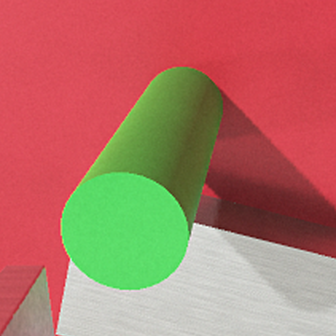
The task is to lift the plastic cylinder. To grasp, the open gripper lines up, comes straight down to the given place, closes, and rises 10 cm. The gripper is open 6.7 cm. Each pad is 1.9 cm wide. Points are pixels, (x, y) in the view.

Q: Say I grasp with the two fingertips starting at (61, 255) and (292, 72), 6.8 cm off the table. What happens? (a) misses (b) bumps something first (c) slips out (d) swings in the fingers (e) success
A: e
